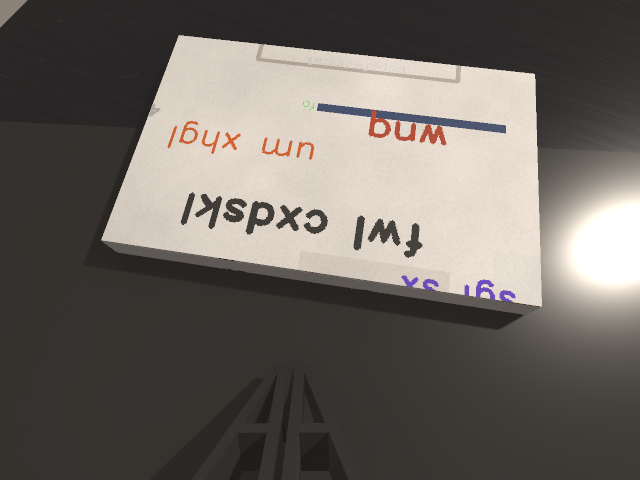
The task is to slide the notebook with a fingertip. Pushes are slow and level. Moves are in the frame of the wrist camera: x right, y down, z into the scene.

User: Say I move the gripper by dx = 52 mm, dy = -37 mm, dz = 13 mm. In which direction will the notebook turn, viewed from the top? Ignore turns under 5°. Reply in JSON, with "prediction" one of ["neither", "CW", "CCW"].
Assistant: {"prediction": "CCW"}
